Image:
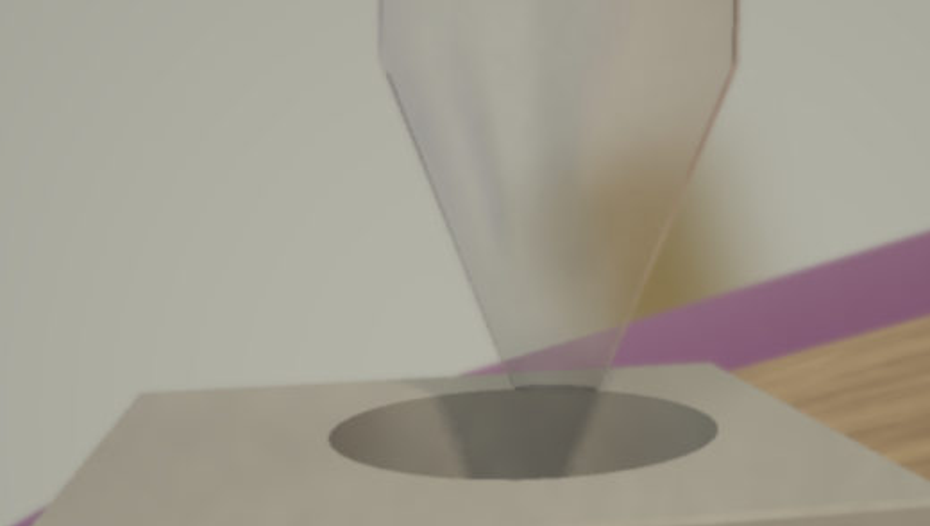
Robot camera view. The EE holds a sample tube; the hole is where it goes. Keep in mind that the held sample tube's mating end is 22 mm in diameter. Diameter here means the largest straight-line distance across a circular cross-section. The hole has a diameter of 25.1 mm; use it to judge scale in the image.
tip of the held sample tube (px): [555, 388]
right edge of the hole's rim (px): [715, 422]
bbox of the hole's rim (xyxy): [330, 388, 717, 479]
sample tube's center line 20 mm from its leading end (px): [558, 64]
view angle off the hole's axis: 76.7 degrees
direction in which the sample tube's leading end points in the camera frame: [-0.01, 0.99, 0.13]
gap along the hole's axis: 2.7 mm
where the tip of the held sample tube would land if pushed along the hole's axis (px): [556, 430]
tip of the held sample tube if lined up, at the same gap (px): [523, 385]

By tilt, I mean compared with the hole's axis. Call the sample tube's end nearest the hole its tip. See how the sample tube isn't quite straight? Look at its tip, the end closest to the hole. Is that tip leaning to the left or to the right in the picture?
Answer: Left

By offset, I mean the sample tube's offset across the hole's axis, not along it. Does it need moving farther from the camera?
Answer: Yes.

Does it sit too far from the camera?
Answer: No.

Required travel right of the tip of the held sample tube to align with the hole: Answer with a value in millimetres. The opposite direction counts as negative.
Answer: -2.1

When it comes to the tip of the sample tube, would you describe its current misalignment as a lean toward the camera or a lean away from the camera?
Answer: Toward
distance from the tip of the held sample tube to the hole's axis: 2.4 mm
